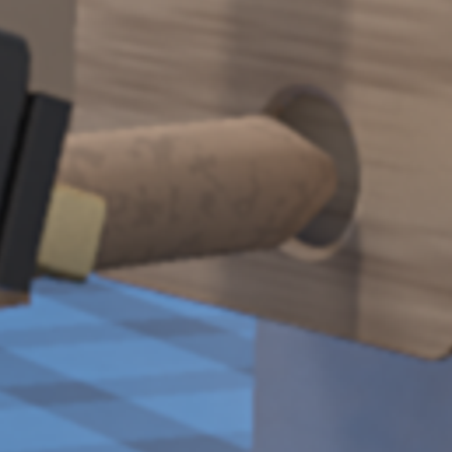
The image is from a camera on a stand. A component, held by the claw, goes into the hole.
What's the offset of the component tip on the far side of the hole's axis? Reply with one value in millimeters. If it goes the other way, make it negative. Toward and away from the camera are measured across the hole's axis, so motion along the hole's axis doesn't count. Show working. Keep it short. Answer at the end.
Tip at (319, 176), hole at (305, 172)
Gap along the axis ≈ 1.4 mm
Pushed straight in, it lands at (326, 176)
Its miss has a component of 20.9 px towards the camera
Scale that way ≈ 4.44 px/mm
Offset = 20.9 / 4.44 = 4.7 mm
Answer: -4.7

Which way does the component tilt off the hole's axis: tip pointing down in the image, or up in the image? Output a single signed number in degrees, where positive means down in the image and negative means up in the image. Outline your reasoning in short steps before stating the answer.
Tip at (319, 176)
30 mm back along its center line: (165, 194)
If it were straight, that would be at (154, 192)
The difference has a component of 3.1 px down in the image
At about 7.22 px/mm, that's 3.1 / 7.22 = 0.4 mm
Its rear end leans asin(0.4 / 30) = 1° that way, so its tip points up in the image
Answer: -1

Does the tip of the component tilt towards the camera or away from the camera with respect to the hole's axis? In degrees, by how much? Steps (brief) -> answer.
Tip at (319, 176)
30 mm back along its center line: (165, 194)
If it were straight, that would be at (154, 192)
The difference has a component of 10.4 px towards the camera
At about 4.41 px/mm, that's 10.4 / 4.41 = 2.4 mm
Its rear end leans asin(2.4 / 30) = 5° that way, so its tip points away from the camera
Answer: 5 degrees away

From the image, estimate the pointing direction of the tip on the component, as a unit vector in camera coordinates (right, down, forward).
[0.69, -0.07, 0.72]
